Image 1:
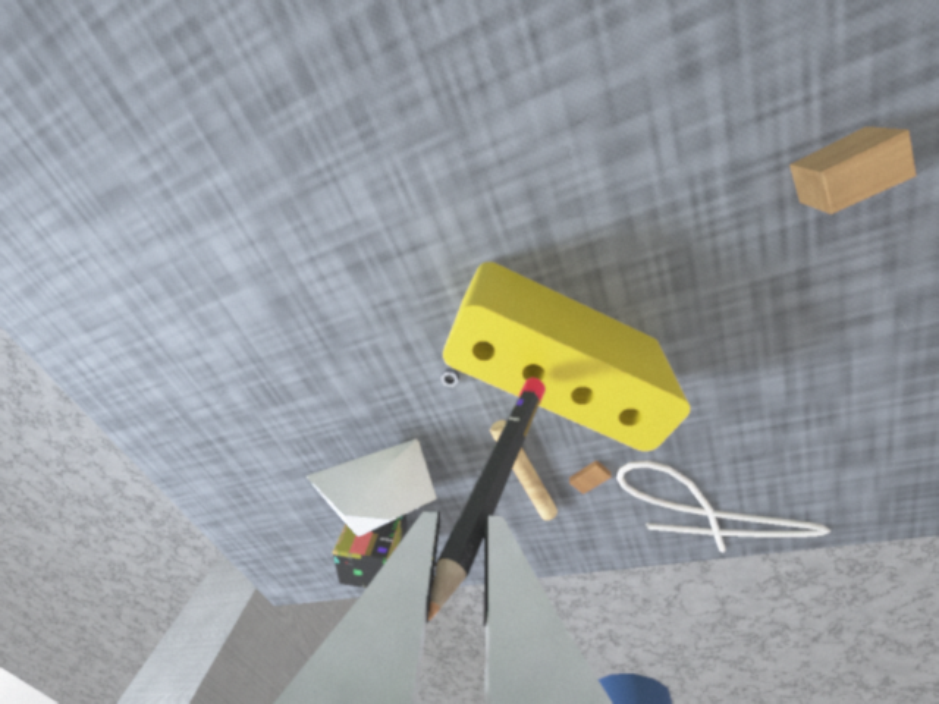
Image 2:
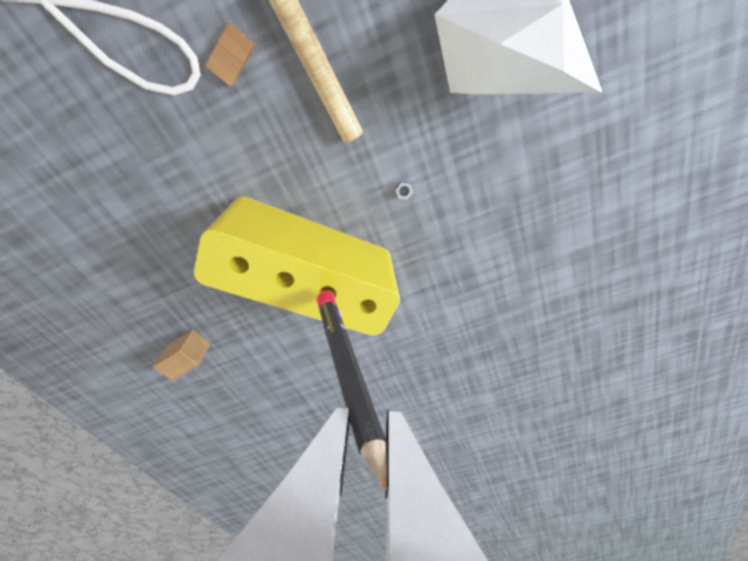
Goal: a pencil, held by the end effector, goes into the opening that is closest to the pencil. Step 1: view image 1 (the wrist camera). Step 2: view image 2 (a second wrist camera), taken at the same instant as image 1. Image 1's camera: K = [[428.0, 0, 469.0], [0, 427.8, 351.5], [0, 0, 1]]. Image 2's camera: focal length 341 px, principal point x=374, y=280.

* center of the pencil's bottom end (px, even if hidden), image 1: x=535, y=386
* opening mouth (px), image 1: x=533, y=373
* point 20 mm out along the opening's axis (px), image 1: x=533, y=401
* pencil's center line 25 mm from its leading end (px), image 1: x=519, y=421
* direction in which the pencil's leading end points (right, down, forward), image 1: [0.37, -0.46, 0.81]
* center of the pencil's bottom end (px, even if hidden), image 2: x=324, y=297
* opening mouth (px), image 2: x=327, y=293
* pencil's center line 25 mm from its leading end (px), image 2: x=334, y=326
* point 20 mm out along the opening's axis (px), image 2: x=325, y=315
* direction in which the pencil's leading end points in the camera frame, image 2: [-0.29, -0.49, 0.82]
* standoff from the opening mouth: 6.6 mm
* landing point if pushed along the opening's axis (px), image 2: x=325, y=290
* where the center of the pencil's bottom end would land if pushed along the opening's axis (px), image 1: x=535, y=377
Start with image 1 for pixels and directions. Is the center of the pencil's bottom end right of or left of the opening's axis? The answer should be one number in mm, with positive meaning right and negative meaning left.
0.8
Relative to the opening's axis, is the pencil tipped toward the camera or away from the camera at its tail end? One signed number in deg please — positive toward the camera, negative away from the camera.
1
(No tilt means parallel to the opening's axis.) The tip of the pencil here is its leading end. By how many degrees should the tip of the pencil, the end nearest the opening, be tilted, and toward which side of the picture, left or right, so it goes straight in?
13° to the left
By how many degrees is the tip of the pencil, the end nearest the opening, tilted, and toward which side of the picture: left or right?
13° to the right
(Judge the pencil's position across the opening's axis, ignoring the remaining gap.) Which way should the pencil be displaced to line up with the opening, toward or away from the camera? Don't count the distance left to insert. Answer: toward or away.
toward
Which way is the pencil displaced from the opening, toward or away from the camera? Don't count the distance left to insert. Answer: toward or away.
away
